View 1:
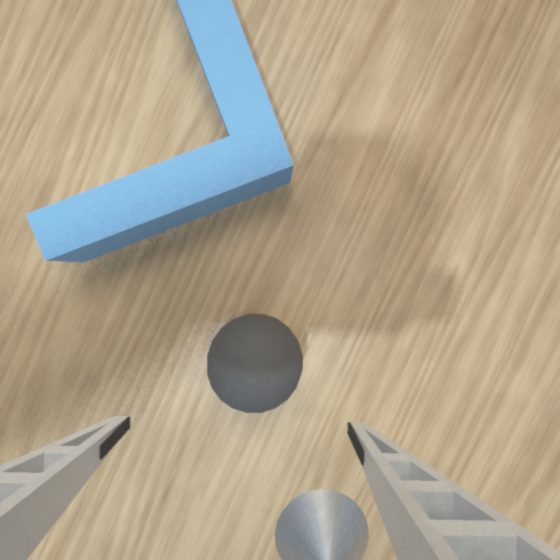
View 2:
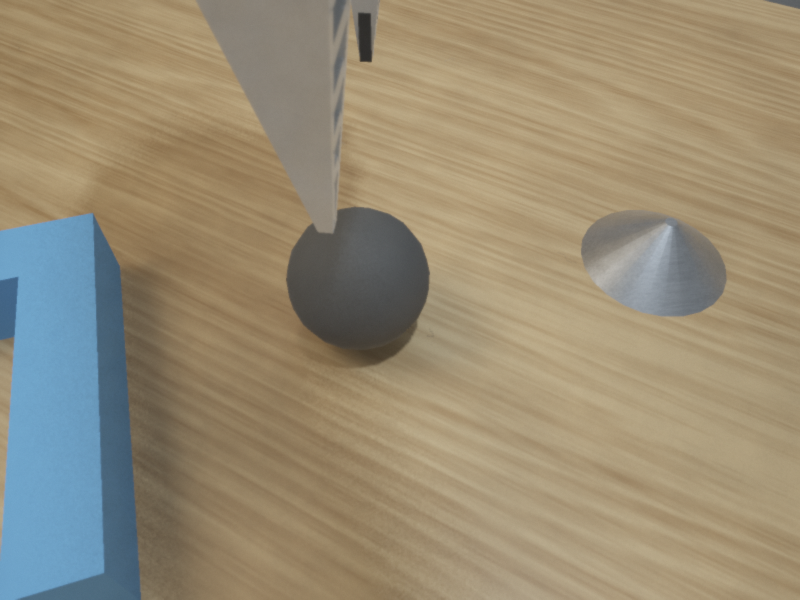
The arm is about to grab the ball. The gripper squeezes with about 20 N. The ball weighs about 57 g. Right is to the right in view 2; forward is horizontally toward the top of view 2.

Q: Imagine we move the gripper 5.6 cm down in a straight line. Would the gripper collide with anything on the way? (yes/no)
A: no
